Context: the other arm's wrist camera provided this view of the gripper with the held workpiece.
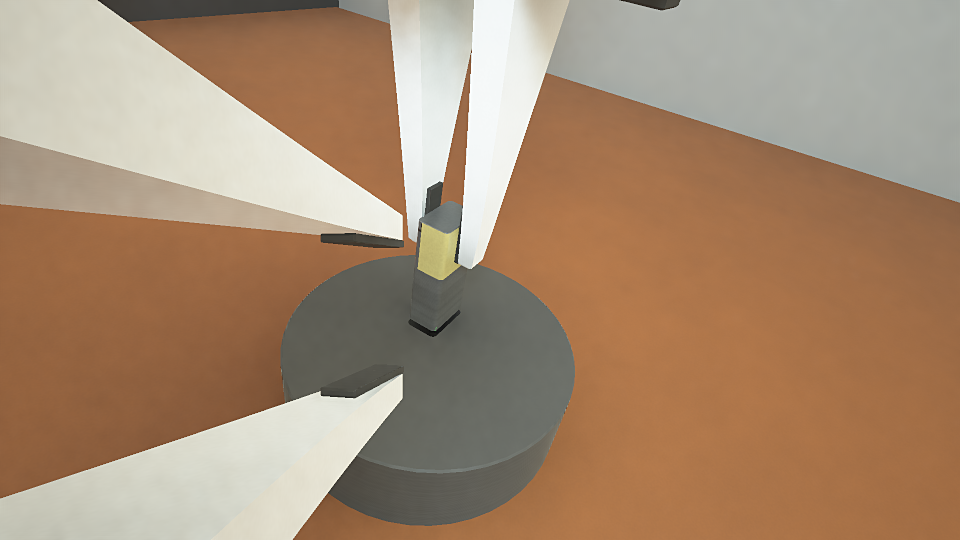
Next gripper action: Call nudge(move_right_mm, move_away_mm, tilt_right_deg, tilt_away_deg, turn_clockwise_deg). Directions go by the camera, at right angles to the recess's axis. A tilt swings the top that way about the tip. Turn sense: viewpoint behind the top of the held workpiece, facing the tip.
nudge(0.0, 0.2, 0, 0, 0)
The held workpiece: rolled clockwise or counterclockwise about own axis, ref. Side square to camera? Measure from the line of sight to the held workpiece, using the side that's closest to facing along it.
clockwise
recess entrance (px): x=434, y=316
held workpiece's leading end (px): x=435, y=312
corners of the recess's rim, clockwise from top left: x=405, y=322, x=436, y=297, x=462, y=311, x=433, y=338
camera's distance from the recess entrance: 18.9 cm
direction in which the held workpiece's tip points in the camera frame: [-0.16, 0.79, 0.59]
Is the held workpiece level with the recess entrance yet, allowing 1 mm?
no
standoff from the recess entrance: 3 mm
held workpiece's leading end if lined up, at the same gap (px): x=435, y=311
